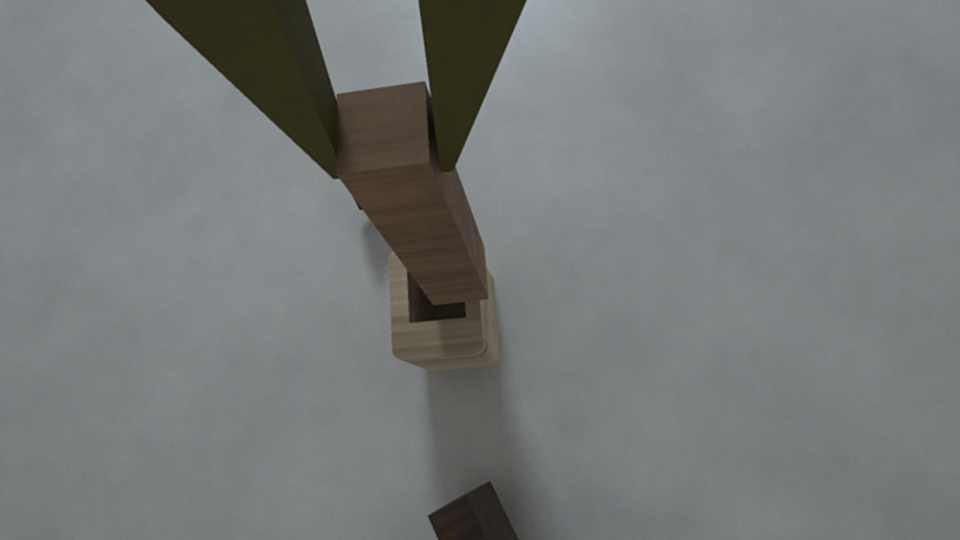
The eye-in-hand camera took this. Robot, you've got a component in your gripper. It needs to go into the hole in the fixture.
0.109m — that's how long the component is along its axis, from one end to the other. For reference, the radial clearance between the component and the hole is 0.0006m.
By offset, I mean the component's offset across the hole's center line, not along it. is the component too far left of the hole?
no
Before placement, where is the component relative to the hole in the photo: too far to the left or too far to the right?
It's too far to the right.
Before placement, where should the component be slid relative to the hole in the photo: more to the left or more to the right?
It should be slid more to the left.
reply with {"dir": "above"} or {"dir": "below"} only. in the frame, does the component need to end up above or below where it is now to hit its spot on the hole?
{"dir": "below"}
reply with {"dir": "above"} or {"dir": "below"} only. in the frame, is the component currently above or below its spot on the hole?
{"dir": "above"}
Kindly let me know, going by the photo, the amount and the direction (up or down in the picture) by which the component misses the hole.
Up, 5.1 mm
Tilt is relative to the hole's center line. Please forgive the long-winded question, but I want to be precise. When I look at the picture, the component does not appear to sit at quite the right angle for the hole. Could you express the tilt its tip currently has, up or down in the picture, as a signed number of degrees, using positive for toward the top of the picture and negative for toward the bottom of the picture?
-5°
